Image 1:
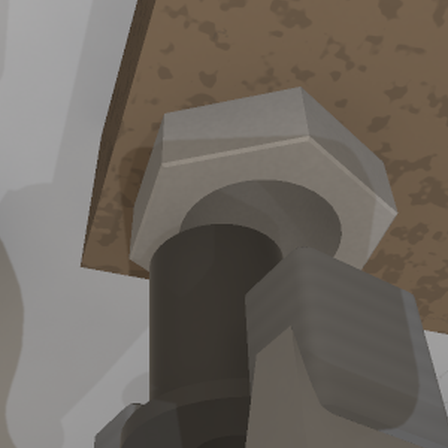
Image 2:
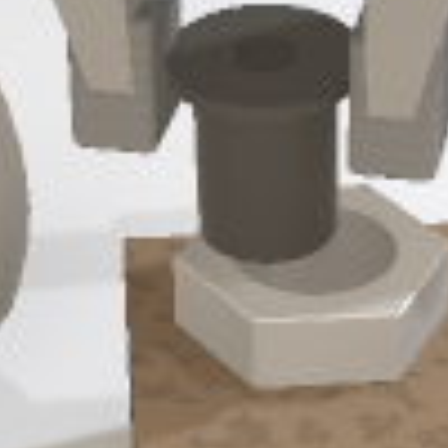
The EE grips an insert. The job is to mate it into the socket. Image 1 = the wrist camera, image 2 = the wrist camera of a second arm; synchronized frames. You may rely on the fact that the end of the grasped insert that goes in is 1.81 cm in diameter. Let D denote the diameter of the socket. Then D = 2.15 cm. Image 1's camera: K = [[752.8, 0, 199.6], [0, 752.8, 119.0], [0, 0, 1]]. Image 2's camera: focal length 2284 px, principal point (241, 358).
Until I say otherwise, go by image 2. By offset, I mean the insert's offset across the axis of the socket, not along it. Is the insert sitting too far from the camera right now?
Yes
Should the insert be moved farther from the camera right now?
No
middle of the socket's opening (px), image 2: (314, 248)
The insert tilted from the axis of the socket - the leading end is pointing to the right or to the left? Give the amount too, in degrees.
right, 1°
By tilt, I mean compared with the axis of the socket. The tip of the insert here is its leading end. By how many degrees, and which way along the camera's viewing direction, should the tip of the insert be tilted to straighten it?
4° toward the camera
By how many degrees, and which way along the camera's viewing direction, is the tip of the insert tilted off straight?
4° away from the camera
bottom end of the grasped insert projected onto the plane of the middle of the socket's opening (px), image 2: (268, 232)
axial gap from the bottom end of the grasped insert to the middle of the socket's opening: 2 mm
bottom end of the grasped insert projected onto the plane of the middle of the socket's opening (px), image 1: (216, 259)
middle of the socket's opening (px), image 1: (259, 238)
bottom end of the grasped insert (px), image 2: (268, 222)
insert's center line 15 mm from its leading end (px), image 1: (225, 370)
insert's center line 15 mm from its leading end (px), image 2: (266, 124)
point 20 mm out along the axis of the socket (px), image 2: (315, 111)
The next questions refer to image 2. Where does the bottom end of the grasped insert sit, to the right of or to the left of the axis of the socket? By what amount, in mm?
left, 6 mm
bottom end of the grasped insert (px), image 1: (216, 268)
